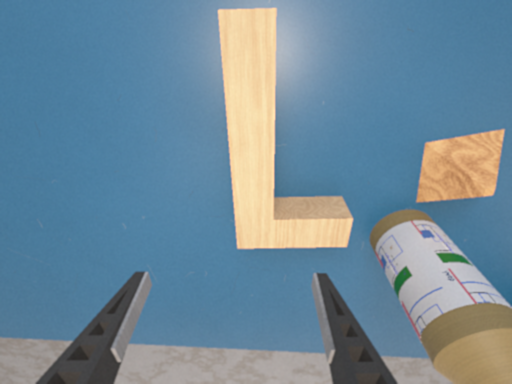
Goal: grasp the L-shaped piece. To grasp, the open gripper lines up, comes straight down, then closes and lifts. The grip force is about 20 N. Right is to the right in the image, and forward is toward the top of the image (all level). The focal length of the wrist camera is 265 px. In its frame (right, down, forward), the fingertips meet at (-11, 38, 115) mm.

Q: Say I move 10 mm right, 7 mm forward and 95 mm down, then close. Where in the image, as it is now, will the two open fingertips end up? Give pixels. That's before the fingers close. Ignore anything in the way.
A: (207, 164) and (303, 165)

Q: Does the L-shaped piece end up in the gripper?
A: Yes
